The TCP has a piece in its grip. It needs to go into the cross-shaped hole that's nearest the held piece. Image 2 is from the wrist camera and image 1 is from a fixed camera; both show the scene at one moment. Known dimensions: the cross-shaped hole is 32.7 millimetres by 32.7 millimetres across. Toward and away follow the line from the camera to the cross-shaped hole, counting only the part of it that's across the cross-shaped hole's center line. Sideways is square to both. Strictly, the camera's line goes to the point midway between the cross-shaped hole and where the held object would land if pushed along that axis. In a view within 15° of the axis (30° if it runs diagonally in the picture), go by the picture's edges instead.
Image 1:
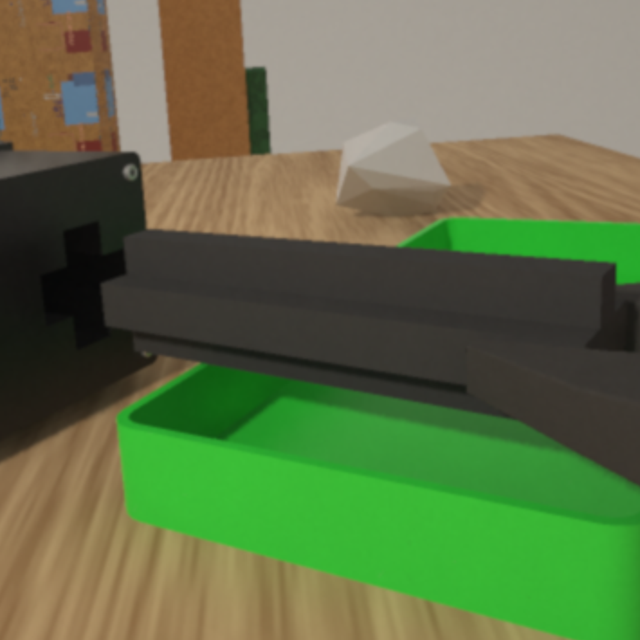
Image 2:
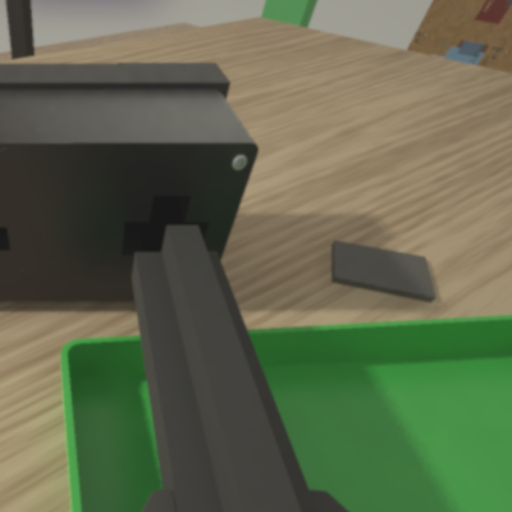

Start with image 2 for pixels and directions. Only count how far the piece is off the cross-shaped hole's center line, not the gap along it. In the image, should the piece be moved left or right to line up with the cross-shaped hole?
Left

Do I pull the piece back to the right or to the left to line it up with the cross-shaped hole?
left

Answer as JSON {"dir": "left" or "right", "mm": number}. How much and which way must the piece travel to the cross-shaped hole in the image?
{"dir": "left", "mm": 1.0}
